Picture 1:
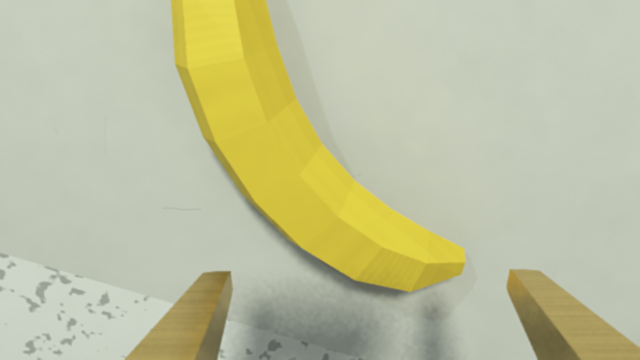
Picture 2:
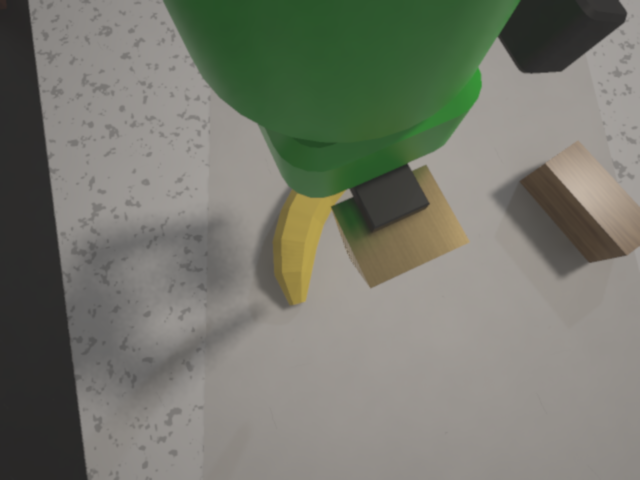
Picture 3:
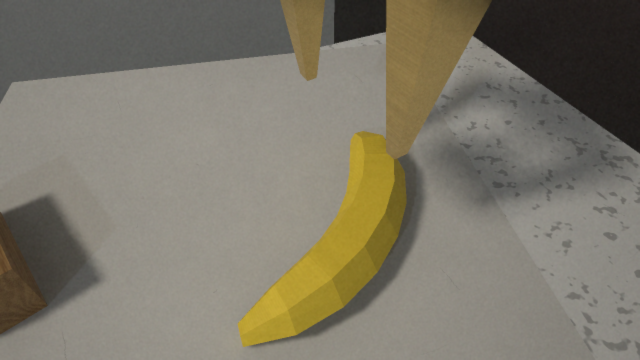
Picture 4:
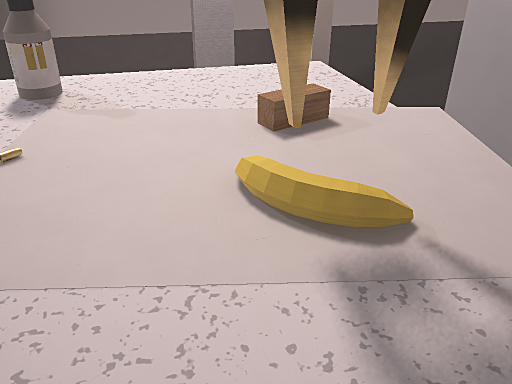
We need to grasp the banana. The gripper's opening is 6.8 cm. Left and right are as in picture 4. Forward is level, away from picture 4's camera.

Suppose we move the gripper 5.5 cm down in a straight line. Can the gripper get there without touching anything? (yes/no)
no
